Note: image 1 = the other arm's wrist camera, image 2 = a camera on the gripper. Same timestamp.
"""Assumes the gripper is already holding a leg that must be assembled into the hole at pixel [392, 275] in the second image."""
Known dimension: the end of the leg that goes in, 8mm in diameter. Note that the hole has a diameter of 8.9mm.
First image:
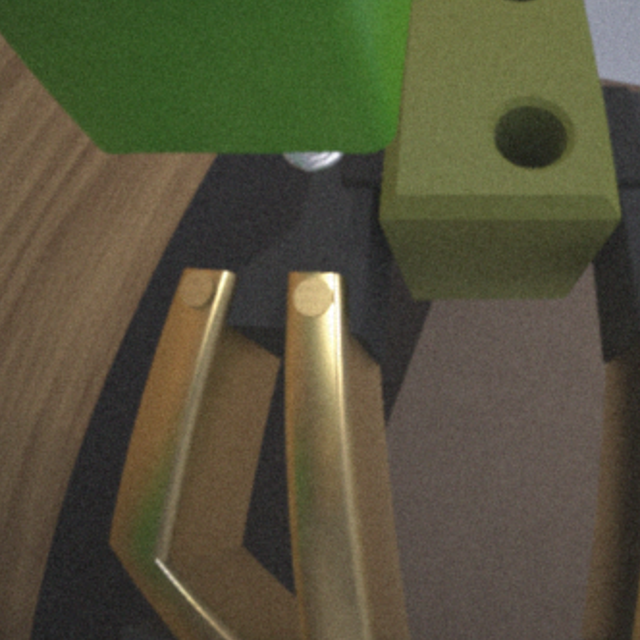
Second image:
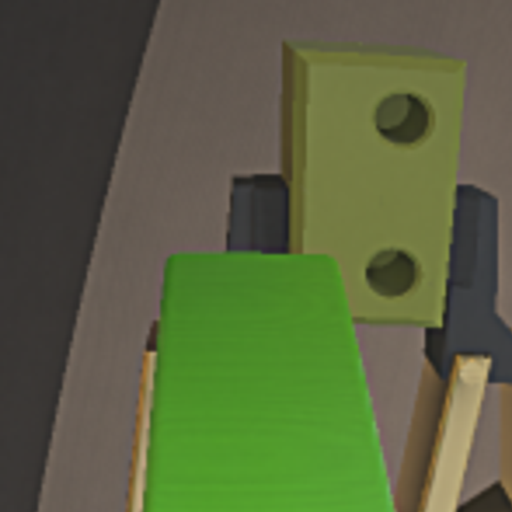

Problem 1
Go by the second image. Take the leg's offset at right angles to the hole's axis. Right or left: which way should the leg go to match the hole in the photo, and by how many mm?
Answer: Right, 24.3 mm
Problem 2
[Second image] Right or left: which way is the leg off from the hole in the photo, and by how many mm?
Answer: Left, 24.3 mm
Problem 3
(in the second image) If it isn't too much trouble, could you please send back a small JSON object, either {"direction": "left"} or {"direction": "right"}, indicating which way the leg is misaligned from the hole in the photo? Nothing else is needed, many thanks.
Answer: {"direction": "left"}
